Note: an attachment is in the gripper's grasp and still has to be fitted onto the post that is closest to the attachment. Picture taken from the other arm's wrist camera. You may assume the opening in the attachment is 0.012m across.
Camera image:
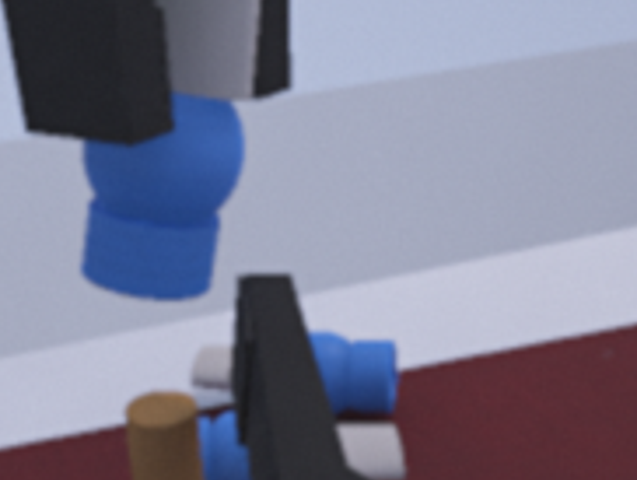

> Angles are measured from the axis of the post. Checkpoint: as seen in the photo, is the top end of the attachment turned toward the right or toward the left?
right
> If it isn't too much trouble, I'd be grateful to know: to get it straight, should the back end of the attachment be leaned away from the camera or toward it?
Toward
